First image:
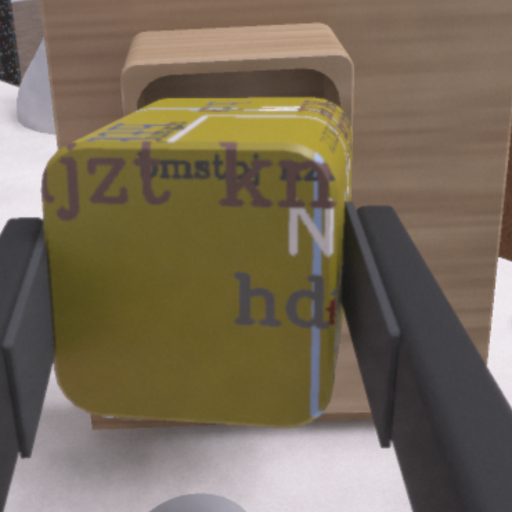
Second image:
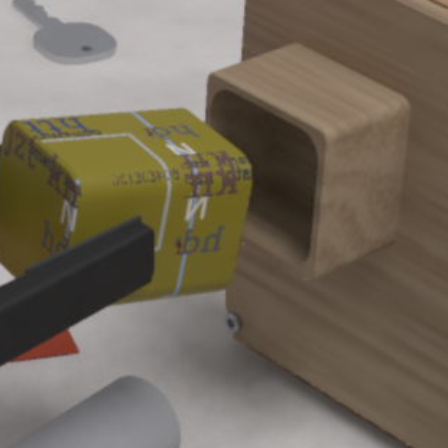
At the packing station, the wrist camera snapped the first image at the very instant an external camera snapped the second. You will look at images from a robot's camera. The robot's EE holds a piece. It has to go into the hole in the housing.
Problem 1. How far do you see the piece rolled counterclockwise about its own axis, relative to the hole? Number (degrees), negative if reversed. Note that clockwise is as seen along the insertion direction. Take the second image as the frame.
-1

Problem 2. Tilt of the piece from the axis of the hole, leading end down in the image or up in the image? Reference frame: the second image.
Down

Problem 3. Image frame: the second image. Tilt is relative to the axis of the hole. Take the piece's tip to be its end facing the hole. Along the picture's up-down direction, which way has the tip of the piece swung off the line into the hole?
Downward

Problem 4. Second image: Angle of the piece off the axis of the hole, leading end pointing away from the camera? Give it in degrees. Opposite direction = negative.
-3

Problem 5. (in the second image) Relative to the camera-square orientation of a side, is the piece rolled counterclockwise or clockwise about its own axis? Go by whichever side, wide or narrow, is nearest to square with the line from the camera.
Clockwise

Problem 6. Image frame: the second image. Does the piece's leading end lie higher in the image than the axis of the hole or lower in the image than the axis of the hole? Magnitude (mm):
0 mm
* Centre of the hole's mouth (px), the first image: [239, 170]
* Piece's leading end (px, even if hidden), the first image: [243, 204]
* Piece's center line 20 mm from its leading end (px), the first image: [222, 235]
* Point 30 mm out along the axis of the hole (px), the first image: [247, 234]
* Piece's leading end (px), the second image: [203, 198]
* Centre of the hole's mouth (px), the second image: [260, 177]
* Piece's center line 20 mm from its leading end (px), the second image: [130, 206]
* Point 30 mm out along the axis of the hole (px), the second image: [167, 215]
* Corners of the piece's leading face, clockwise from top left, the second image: [178, 103], [256, 164], [229, 295], [154, 230]
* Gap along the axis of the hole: 18 mm
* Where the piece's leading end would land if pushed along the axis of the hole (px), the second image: [259, 175]
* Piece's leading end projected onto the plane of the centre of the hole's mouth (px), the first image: [238, 168]
